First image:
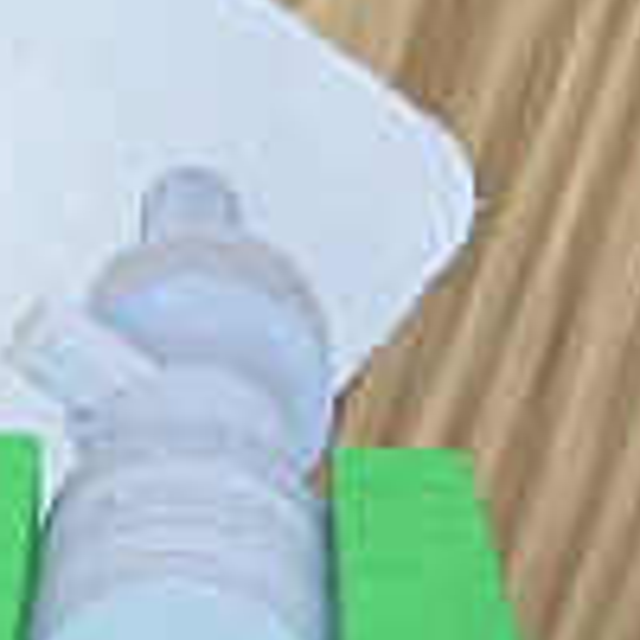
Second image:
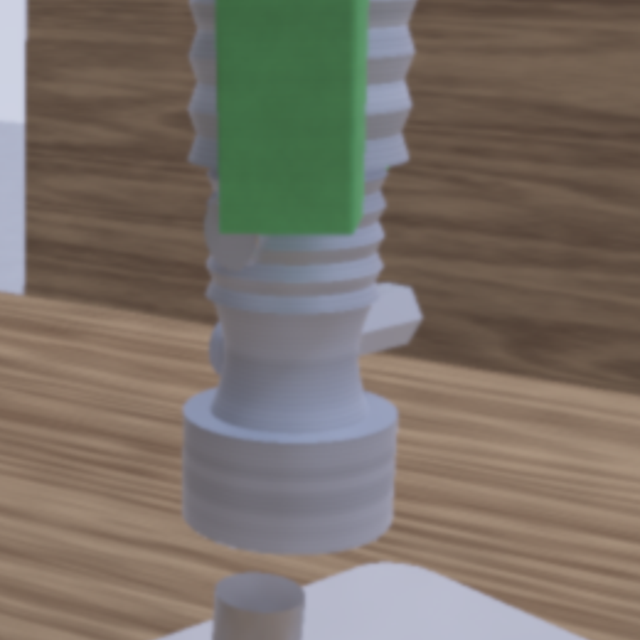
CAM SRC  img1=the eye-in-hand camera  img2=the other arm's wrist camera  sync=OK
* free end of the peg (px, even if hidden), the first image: (187, 325)
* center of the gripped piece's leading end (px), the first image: (201, 342)
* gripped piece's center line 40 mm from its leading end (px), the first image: (182, 616)
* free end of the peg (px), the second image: (260, 591)
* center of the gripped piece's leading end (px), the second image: (285, 516)
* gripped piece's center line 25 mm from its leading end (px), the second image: (294, 247)
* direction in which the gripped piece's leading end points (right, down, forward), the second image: [0.03, 0.94, 0.33]
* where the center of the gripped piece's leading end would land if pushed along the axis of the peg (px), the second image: (279, 599)
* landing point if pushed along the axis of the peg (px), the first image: (202, 301)
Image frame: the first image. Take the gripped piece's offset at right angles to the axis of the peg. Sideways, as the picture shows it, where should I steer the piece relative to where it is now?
Further left
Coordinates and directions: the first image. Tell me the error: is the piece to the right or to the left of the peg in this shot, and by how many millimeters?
To the right, 1.1 millimeters
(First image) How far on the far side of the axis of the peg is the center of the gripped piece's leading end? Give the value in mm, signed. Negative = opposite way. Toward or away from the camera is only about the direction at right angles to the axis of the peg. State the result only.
-2.0
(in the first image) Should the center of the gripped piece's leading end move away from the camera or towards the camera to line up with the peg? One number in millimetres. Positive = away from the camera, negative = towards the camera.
+2.0
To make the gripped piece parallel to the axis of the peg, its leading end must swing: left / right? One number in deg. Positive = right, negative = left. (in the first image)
-1.3
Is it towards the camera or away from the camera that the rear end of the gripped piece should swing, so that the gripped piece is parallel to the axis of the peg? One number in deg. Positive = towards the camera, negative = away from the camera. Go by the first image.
+2.6
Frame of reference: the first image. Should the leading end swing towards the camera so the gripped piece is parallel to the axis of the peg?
no
